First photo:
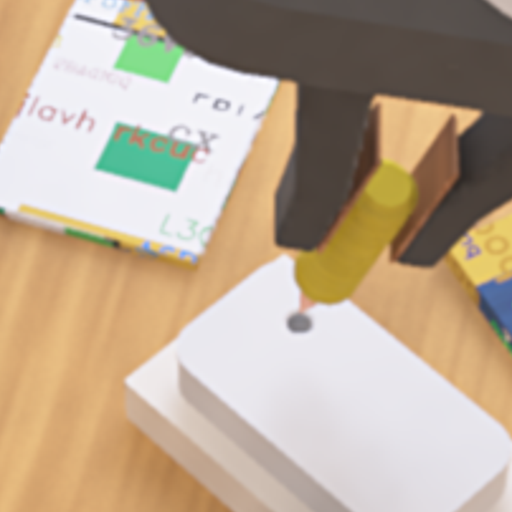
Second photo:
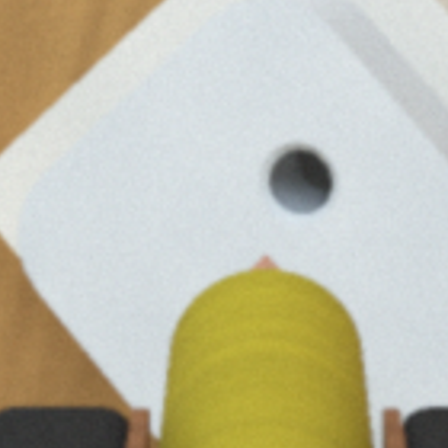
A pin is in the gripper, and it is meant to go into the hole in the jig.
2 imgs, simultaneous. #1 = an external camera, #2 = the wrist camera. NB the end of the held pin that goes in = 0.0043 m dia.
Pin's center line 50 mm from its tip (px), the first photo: (381, 193)
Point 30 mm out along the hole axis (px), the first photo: (301, 230)
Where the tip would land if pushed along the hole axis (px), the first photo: (299, 338)
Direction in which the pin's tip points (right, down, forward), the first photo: [-0.28, 0.47, 0.84]
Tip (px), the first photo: (300, 311)
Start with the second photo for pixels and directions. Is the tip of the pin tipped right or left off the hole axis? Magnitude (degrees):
Left, 15 deg
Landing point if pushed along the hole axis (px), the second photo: (296, 231)
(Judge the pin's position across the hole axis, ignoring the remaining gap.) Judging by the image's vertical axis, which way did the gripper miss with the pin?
Down
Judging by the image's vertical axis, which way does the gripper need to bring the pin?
Up
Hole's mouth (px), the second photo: (298, 183)
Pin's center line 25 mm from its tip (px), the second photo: (266, 425)
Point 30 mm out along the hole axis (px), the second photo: (179, 278)
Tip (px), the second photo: (265, 259)
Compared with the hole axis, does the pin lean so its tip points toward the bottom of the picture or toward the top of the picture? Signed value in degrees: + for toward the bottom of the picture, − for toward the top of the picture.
-9
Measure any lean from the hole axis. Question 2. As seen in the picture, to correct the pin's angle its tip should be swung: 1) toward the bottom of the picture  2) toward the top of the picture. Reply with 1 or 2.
1
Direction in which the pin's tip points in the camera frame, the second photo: [0.00, -0.19, 0.98]
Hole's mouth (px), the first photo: (299, 321)
